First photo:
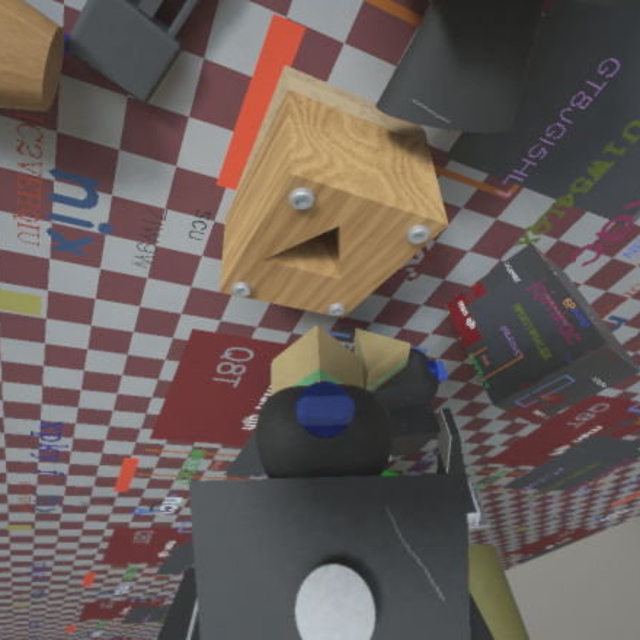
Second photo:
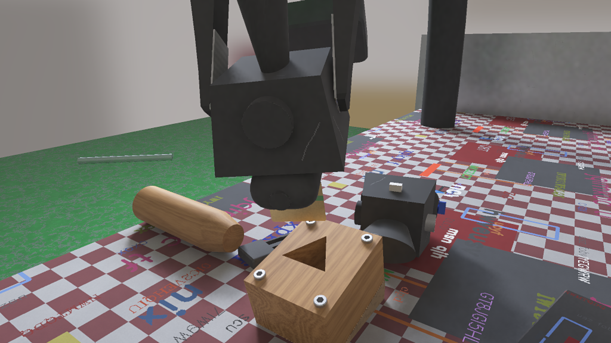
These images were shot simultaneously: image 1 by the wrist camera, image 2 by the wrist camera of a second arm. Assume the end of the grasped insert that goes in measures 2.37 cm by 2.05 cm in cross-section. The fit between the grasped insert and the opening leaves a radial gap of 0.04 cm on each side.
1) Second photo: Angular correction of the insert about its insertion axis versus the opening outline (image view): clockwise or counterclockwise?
clockwise
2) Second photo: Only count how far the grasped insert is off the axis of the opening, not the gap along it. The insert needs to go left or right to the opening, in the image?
Right
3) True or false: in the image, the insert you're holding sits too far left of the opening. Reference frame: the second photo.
True
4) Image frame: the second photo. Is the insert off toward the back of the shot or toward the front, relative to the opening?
Toward the front
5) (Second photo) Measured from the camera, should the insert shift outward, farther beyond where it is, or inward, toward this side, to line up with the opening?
Outward
